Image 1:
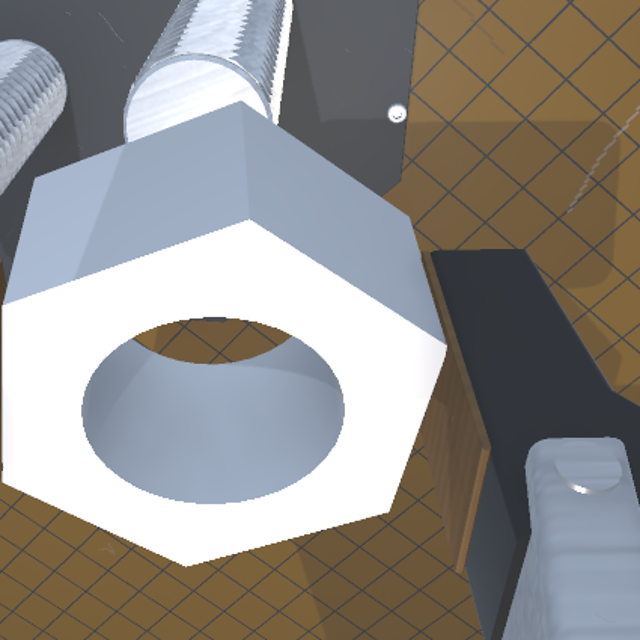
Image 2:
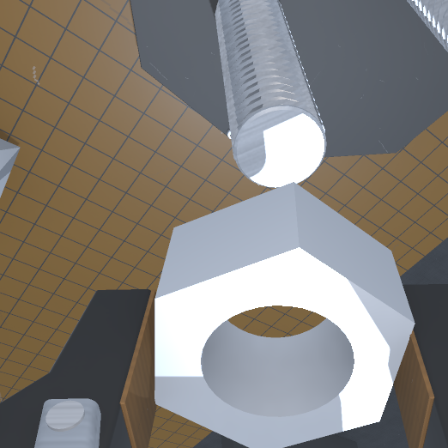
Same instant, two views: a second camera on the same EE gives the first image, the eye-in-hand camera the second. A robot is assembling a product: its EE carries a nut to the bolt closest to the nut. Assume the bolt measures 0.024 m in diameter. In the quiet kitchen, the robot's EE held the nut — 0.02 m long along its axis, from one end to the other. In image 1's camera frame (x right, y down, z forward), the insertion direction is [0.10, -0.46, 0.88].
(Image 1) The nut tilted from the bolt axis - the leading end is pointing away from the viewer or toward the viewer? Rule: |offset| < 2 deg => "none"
toward
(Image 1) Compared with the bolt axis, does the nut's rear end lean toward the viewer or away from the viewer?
away
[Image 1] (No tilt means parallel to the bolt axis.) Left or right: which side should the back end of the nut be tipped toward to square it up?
Left
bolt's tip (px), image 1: (197, 130)
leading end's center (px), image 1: (211, 281)
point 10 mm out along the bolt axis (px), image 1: (189, 154)
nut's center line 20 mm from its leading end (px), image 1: (213, 415)
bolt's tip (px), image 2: (280, 150)
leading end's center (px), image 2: (276, 289)
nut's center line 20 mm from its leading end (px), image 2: (277, 364)
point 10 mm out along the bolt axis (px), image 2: (286, 173)
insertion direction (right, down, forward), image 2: [-0.12, -0.72, 0.69]
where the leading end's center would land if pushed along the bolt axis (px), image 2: (252, 151)
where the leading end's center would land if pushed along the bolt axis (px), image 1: (243, 133)
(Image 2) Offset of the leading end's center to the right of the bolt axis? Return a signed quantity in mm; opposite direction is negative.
-7
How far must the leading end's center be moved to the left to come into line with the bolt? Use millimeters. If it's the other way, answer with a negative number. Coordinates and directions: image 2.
-7
